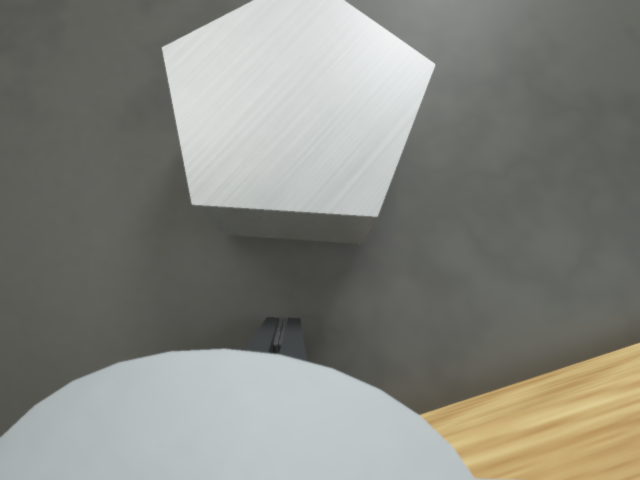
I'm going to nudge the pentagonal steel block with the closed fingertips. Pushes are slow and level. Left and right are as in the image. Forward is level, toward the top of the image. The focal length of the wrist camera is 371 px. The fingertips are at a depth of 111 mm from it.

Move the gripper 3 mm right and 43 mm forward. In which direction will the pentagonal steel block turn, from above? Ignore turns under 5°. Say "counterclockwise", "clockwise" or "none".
none

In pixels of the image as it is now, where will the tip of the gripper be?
(294, 194)

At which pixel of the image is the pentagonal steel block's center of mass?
(298, 128)

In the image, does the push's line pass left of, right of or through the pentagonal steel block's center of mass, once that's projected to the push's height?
Through it
